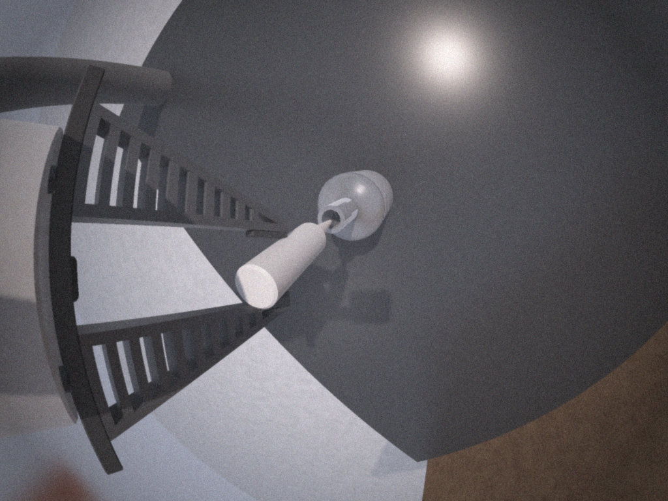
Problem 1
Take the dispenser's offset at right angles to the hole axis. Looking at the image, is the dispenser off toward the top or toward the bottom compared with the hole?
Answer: It's off toward the bottom of the image.
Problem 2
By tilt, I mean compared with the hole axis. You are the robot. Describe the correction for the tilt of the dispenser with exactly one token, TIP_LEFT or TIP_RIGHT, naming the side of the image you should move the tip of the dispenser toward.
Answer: TIP_RIGHT
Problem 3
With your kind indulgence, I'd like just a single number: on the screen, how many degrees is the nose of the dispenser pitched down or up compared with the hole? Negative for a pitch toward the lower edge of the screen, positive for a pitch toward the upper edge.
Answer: +2°
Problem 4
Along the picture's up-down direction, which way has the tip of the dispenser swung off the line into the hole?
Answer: Upward
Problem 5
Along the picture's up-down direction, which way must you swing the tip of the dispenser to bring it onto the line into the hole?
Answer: Downward
